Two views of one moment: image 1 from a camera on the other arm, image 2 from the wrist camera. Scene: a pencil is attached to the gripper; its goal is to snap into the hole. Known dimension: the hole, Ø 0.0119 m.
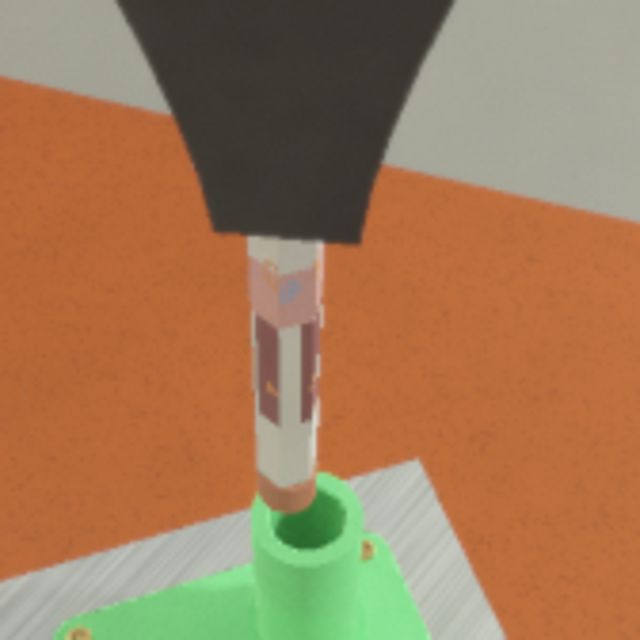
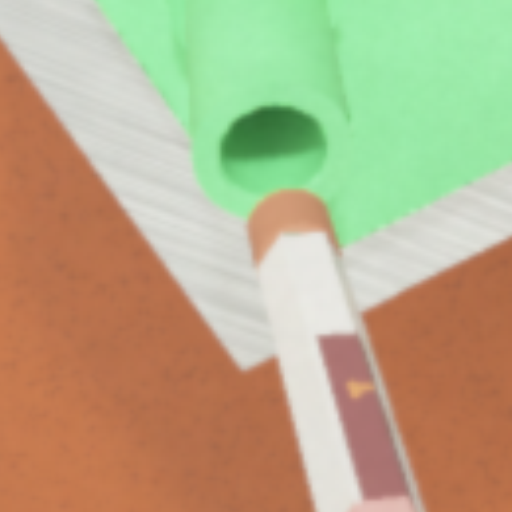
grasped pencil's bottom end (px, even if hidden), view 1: [287, 490]
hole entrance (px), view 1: [307, 517]
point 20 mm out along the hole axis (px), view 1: [307, 444]
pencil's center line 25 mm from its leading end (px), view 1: [286, 403]
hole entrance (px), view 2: [273, 153]
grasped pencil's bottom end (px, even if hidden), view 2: [287, 219]
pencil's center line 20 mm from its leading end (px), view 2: [319, 332]
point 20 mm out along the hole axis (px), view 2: [287, 261]
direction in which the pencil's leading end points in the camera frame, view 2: [-0.23, -0.39, 0.89]
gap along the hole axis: 8.3 mm
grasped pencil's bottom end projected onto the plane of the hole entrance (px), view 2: [281, 176]
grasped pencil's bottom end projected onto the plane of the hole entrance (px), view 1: [287, 519]
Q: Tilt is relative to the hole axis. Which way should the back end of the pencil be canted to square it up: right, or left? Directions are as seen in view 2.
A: It should be canted left.
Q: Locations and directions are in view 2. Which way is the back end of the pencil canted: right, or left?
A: It's canted right.
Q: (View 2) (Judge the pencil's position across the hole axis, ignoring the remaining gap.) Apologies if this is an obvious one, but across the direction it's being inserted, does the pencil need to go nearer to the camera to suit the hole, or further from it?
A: nearer
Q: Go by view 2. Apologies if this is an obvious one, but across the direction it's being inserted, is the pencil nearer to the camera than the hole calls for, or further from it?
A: further
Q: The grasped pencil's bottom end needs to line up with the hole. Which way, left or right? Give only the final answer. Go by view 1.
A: right
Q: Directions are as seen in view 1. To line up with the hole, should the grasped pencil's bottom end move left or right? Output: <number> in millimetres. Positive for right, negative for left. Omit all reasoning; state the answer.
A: 3.1
